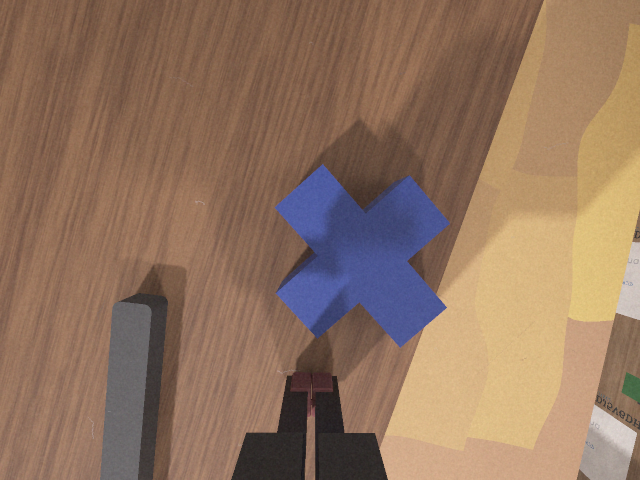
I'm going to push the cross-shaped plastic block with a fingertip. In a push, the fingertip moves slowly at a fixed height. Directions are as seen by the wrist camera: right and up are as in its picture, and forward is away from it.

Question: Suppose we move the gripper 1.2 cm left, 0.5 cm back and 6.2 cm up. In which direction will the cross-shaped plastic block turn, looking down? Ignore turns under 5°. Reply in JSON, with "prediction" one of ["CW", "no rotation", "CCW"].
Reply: {"prediction": "CW"}

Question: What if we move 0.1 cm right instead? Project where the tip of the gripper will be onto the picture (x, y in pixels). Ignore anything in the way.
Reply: (314, 385)

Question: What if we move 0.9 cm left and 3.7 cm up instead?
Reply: (294, 315)

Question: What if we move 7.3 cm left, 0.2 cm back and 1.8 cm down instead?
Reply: (170, 421)
